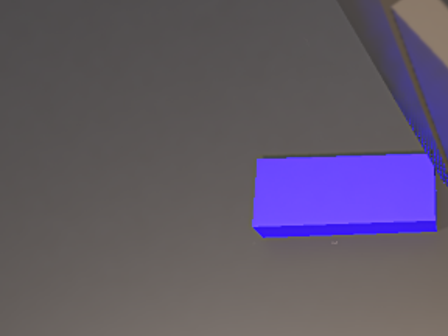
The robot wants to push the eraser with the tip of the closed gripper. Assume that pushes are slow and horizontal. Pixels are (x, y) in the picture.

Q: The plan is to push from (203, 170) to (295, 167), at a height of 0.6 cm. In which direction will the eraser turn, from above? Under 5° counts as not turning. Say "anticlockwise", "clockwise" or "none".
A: clockwise
